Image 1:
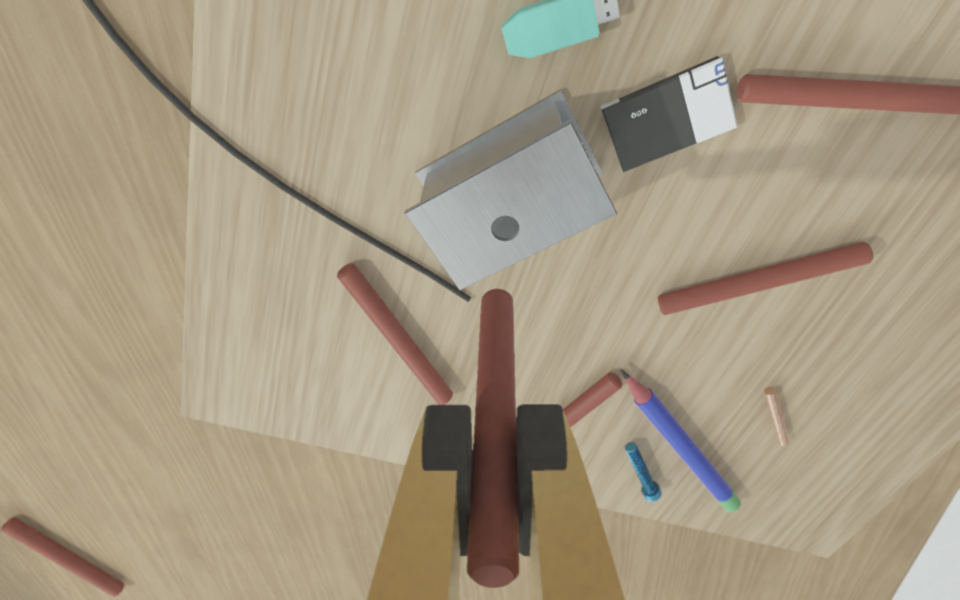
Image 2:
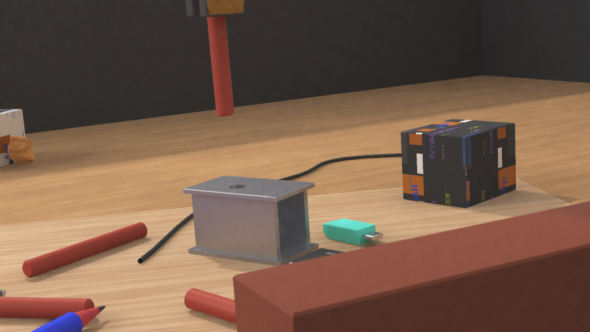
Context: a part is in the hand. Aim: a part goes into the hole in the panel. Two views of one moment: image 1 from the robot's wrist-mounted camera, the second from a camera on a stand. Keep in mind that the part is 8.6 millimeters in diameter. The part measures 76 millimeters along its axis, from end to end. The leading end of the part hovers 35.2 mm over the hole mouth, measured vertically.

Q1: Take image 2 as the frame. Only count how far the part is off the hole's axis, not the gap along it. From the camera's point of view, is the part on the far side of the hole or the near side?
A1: The far side
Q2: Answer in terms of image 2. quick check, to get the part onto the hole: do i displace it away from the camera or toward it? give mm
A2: toward the camera, 1.4 mm
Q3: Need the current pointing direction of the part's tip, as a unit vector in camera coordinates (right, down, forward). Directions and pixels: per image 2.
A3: [0.08, 0.98, 0.19]
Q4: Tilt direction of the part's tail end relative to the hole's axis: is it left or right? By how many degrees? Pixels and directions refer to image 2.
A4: left, 1°
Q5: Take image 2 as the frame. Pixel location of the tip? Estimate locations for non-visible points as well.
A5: [225, 115]
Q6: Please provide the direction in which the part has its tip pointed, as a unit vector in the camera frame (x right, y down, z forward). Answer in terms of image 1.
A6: [0.03, -0.58, 0.82]
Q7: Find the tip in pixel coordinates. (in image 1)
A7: [497, 299]
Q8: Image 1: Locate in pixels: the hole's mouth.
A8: [505, 228]
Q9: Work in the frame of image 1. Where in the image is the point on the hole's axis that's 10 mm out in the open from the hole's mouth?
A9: [505, 244]
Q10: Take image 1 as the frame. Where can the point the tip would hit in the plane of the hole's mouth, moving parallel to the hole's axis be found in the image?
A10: [497, 235]
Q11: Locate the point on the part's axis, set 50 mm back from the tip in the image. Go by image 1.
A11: [494, 448]
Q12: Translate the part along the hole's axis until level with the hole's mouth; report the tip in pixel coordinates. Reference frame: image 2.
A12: [231, 186]
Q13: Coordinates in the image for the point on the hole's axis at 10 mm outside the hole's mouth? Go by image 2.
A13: [236, 166]
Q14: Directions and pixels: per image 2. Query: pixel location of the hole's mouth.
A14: [237, 186]
